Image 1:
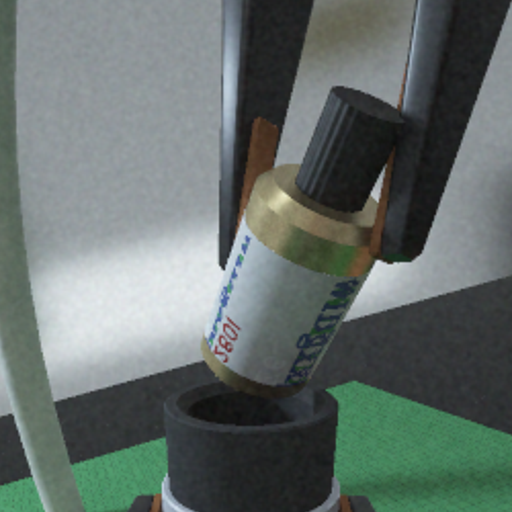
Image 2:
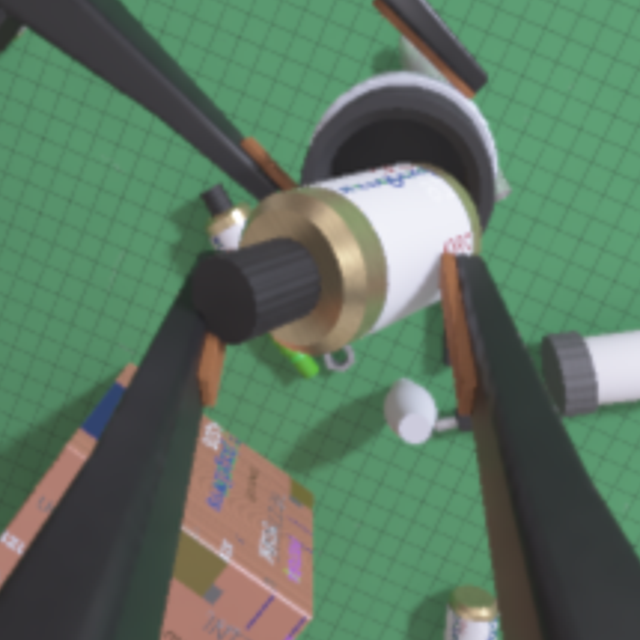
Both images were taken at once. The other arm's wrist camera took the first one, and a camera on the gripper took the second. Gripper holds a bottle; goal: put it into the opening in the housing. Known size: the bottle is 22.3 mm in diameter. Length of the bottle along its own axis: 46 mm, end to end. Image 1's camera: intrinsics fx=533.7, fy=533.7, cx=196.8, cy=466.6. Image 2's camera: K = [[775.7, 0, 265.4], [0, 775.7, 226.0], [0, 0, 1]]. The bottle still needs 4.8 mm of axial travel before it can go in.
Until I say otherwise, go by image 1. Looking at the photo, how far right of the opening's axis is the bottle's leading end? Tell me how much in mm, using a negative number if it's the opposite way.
0.3
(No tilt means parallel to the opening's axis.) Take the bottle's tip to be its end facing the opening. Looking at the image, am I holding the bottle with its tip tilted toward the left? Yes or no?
Yes
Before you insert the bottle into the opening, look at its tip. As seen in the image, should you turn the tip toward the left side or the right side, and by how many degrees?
The right side, 19 degrees
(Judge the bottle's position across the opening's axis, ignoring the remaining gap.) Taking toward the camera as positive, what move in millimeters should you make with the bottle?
7.1 mm
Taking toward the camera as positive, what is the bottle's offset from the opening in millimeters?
-7.1 mm
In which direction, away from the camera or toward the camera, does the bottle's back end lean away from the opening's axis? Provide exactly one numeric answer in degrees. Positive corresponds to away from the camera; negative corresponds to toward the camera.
-24
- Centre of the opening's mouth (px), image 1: (250, 400)
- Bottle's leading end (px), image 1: (252, 365)
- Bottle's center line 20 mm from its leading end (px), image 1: (292, 276)
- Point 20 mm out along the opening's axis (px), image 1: (250, 289)
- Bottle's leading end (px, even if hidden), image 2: (423, 229)
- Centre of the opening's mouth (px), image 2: (395, 191)
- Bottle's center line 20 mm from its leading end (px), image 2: (351, 255)
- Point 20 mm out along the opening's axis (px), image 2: (389, 221)
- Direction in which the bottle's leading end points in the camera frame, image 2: [0.67, -0.18, 0.72]
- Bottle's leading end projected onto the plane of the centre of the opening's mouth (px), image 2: (423, 222)
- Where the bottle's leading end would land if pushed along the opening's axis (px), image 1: (251, 389)
